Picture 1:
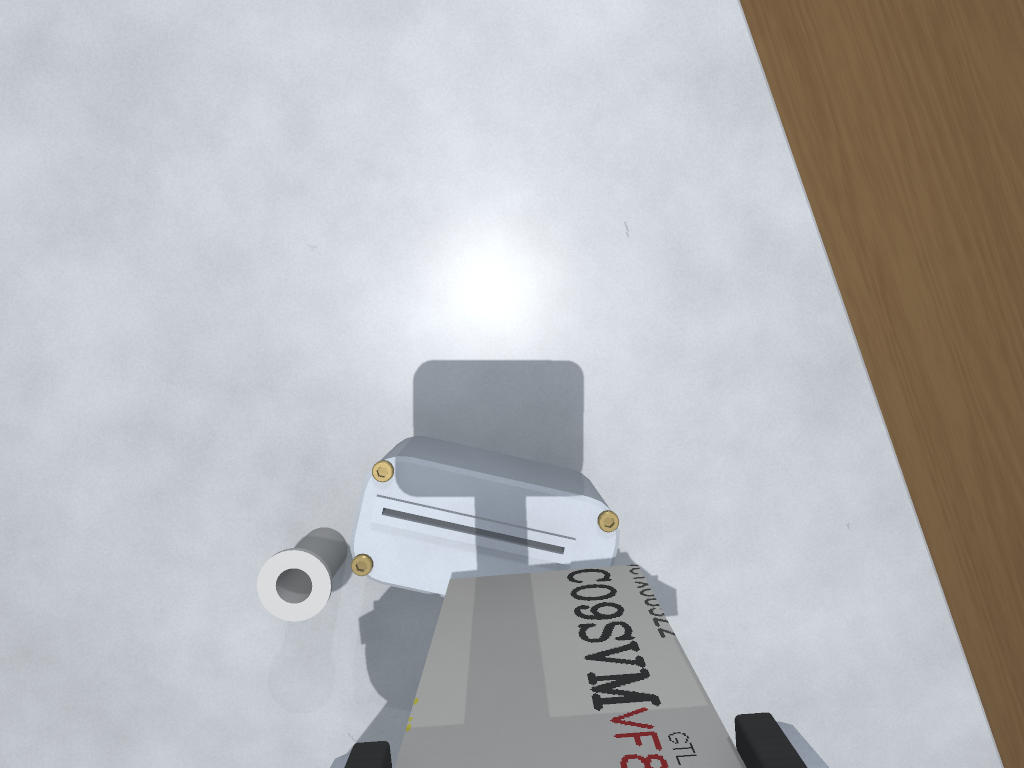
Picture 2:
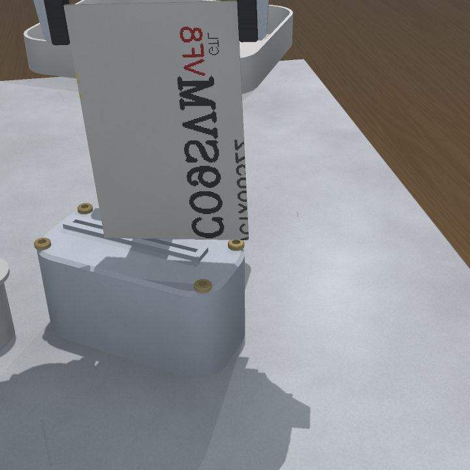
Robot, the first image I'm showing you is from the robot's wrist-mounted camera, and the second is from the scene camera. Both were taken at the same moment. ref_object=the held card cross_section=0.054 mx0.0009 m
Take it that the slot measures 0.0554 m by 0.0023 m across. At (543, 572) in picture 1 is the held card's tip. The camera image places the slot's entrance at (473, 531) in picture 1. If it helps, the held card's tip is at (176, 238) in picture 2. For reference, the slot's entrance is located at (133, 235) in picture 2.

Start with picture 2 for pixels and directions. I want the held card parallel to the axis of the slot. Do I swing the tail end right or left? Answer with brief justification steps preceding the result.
Tip at (176, 238)
50 mm back along its center line: (161, 112)
If it were straight, that would be at (167, 112)
The difference has a component of 6.0 px left
At about 3.02 px/mm, that's 6.0 / 3.02 = 2.0 mm
Its tail end leans asin(2.0 / 50) = 2° that way, so its tip points right
Answer: right
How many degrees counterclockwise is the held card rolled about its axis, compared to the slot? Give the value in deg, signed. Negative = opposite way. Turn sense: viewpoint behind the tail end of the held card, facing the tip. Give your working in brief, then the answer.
Across its tip, its midline runs from (108, 237) to (245, 239)
Matched to the slot, that would run from (116, 226) to (239, 251)
So it's rolled about 18° counterclockwise
Answer: 18
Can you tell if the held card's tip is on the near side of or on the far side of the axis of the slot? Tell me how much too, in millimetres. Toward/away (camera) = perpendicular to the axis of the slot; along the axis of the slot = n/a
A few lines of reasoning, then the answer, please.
Picture 2: tip at (176, 238), slot at (133, 235)
Picture 1: tip at (543, 572), slot at (473, 531)
Let g be the gap along the axis, d the offset away from picture 2's camera, and s the offset to the right in picture 2
s ≈ 15.9 mm
In picture 2 it looks -2.9 mm out along the axis: 0.85 g + 0.53 d - 0.02 s = -2.9
In picture 1 it looks 9.3 mm out along the axis: 0.32 g - 0.85 d - 0.41 s = 9.3
Solving: g = 6.9 mm, d = -16.0 mm
Answer: 16.0 mm to the near side
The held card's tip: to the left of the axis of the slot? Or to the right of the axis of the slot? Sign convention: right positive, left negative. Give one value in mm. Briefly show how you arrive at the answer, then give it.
Tip at (176, 238), slot at (133, 235)
Gap along the axis ≈ 7.0 mm
Pushed straight in, it lands at (177, 254)
Its miss has a component of 41.8 px right
Scale that way ≈ 2.63 px/mm
Offset = 41.8 / 2.63 = 15.9 mm
Answer: 15.9
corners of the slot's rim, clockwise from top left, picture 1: (383, 507), (564, 547), (562, 554), (382, 514)
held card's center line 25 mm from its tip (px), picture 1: (547, 614)
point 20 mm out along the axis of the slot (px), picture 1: (470, 555)
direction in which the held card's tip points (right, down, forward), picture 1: [0.01, -0.07, 1.00]
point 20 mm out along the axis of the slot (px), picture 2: (128, 190)
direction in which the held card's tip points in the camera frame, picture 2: [0.05, 0.84, 0.54]
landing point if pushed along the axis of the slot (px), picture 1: (541, 563)
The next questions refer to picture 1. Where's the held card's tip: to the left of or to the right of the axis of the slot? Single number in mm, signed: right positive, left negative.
19.6
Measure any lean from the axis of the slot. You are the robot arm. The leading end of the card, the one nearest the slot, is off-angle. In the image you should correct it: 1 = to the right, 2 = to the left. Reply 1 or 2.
2
